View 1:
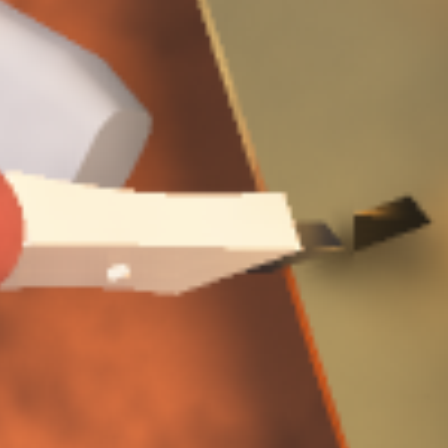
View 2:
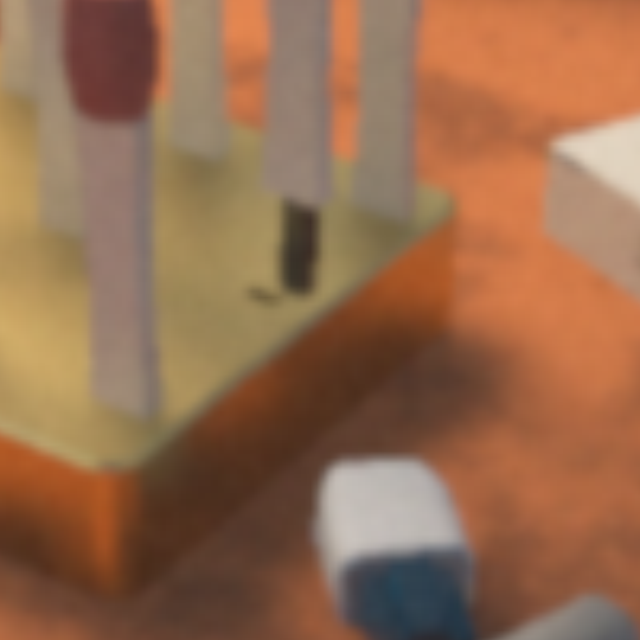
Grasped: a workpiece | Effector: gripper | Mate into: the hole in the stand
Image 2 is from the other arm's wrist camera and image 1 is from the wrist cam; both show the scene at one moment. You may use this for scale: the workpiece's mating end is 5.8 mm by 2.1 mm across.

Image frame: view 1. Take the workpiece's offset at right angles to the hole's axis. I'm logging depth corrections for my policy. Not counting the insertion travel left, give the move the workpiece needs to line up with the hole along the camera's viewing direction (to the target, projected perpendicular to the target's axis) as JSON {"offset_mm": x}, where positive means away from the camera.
{"offset_mm": -4.9}
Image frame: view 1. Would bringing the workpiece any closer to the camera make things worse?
No
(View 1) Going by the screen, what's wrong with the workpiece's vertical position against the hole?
It's low
